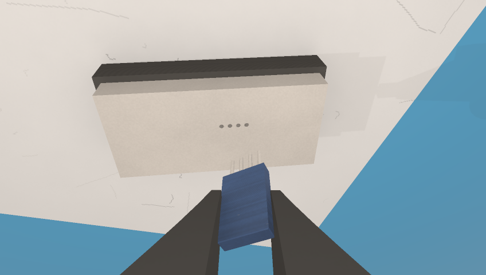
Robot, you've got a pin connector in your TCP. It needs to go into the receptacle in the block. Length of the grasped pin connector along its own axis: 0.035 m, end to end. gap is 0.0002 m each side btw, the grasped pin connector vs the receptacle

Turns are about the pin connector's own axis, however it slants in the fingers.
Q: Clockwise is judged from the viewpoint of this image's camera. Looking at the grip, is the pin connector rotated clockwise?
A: No
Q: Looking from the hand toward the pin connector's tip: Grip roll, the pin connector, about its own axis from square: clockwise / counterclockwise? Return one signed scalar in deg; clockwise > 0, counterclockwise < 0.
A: -25
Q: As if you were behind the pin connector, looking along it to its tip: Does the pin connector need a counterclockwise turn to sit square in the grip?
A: No
